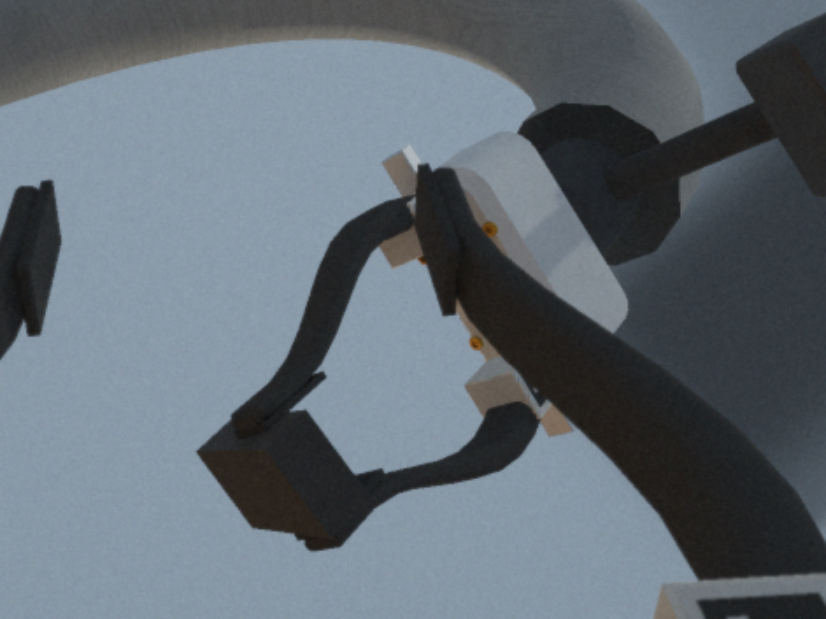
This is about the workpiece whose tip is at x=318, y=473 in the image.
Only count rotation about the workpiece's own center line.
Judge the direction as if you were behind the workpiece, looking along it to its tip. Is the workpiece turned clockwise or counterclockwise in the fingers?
Clockwise
